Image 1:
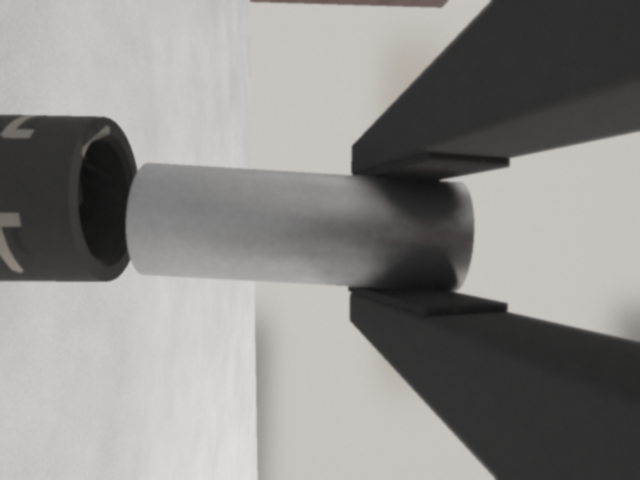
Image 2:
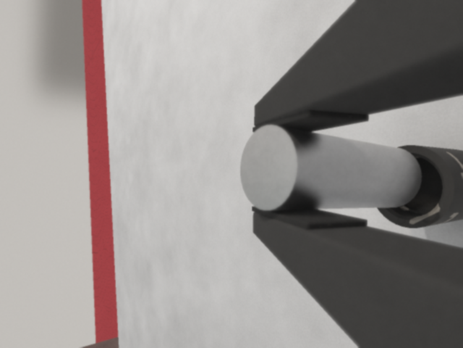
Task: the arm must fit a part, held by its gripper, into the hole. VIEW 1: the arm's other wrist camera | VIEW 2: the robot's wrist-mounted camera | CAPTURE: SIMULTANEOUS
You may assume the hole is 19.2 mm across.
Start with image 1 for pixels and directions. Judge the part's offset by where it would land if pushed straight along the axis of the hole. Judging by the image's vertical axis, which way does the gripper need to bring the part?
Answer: Up

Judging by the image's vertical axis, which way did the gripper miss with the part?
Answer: Down

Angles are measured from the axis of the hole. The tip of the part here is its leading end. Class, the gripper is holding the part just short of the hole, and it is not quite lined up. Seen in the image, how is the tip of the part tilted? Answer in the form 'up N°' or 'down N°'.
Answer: up 3°

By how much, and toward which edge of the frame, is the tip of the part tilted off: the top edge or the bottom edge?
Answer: 3° toward the top edge

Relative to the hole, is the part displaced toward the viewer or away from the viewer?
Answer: Away from the viewer

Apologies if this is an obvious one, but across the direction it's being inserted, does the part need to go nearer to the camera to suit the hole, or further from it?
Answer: nearer
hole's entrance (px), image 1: (110, 200)
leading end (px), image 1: (148, 219)
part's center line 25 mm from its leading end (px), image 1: (299, 227)
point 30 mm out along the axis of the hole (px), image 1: (299, 202)
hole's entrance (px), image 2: (407, 186)
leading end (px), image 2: (390, 177)
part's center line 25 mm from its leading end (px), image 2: (340, 173)
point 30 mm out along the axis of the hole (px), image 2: (349, 189)
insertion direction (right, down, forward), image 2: [0.81, 0.00, 0.59]
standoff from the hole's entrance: 0.0049 m
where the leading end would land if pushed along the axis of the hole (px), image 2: (398, 177)
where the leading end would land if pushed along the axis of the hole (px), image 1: (118, 218)

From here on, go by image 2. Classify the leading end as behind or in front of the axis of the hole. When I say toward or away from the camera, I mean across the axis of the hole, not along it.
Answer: behind

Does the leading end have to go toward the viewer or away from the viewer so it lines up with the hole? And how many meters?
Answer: toward, 0.0028 m
